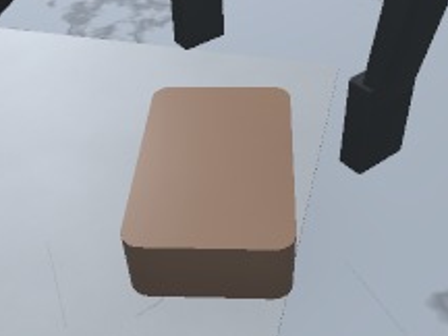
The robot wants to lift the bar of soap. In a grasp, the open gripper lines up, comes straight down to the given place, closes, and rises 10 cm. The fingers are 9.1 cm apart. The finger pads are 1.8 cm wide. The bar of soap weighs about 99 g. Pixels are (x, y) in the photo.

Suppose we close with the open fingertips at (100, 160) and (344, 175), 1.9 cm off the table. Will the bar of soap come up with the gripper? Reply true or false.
true
